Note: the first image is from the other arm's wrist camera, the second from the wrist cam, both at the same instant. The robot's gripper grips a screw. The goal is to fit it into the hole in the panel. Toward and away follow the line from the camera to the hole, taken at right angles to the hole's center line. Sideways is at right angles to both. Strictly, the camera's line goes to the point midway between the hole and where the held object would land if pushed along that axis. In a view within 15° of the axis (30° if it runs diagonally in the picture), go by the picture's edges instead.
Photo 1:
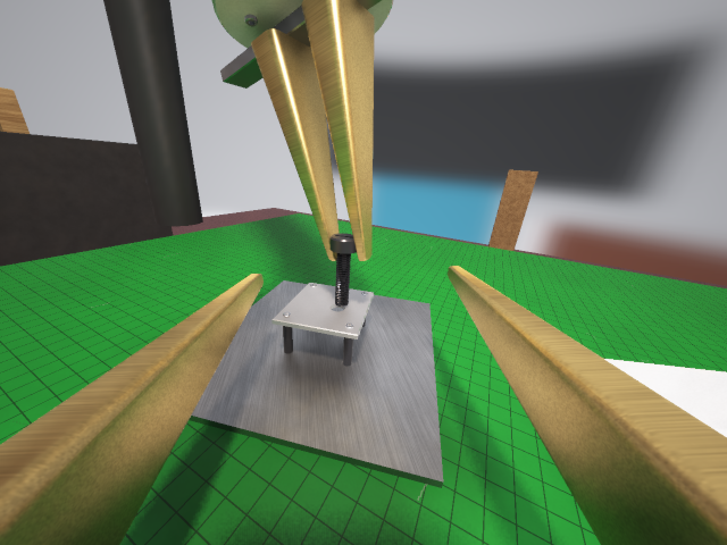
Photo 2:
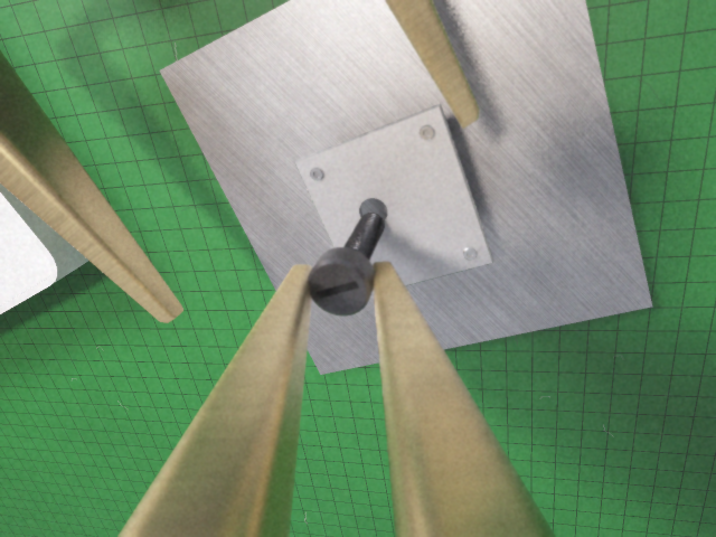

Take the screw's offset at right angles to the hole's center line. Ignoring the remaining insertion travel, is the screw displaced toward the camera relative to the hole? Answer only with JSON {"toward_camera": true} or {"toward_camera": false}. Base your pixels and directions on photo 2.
{"toward_camera": false}
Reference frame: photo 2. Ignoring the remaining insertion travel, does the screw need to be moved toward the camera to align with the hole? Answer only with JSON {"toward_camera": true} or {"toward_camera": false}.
{"toward_camera": true}
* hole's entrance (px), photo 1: (337, 307)
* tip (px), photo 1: (341, 303)
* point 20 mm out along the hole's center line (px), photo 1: (338, 275)
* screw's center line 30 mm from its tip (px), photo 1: (343, 254)
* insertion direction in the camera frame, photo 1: [-0.07, 0.92, 0.38]
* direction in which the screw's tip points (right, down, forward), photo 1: [-0.07, 0.92, 0.38]
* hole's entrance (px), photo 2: (373, 212)
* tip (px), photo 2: (372, 224)
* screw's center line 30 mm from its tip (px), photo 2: (347, 270)
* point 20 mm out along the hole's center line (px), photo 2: (358, 239)
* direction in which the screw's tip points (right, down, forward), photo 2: [0.22, -0.45, 0.86]
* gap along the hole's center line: 1.2 mm
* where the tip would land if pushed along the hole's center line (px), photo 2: (373, 222)
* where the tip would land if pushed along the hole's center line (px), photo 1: (341, 305)
